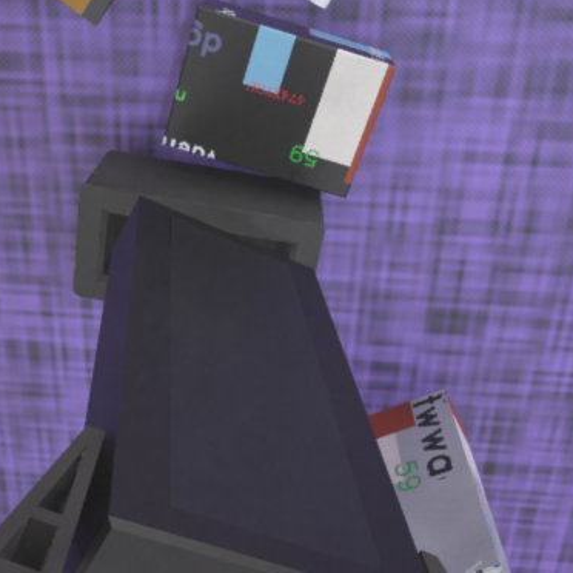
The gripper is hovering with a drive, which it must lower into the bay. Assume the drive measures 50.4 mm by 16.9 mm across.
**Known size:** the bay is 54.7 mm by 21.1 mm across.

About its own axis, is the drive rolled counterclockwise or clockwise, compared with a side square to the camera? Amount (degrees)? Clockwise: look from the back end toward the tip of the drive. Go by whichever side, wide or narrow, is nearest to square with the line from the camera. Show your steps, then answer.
Across its tip, its midline runs from [129, 222] to [294, 290]
Square to the camera, that would run from [121, 269] to [306, 246]
So it's rolled about 33° clockwise
Final answer: 33° clockwise

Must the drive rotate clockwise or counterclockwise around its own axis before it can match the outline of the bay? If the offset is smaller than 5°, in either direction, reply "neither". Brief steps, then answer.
Across its tip, its midline runs from [129, 222] to [294, 290]
Matched to the bay, that would run from [121, 249] to [305, 265]
So it's rolled about 19° clockwise
Final answer: Counterclockwise

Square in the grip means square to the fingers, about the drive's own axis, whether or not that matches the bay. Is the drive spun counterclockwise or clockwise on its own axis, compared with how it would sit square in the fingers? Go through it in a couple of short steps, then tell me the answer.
Across its tip, its midline runs from [129, 222] to [294, 290]
Square in the fingers, that would run from [126, 228] to [298, 284]
So it's rolled about 4° clockwise
Final answer: Clockwise

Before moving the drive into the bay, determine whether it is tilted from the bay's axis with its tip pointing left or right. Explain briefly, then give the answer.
Tip at [214, 257]
50 mm back along its center line: [229, 382]
If it were straight, that would be at [189, 377]
The difference has a component of 39.7 px right
At about 5.08 px/mm, that's 39.7 / 5.08 = 7.8 mm
Its back end leans asin(7.8 / 50) = 9° that way, so its tip points left
Final answer: Left

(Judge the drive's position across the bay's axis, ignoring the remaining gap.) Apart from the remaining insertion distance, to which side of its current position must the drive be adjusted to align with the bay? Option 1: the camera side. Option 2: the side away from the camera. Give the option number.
2

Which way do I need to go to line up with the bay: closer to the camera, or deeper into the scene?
Deeper into the scene.

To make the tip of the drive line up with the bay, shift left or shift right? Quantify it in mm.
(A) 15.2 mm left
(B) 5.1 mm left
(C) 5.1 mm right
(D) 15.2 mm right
B

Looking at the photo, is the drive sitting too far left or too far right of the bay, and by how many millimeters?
Too far right, 5.1 mm
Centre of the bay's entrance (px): [194, 261]
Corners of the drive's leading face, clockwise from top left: [141, 197], [308, 268], [281, 312], [116, 246]
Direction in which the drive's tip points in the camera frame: [-0.09, -0.40, 0.91]
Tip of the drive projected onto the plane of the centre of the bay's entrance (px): [221, 224]
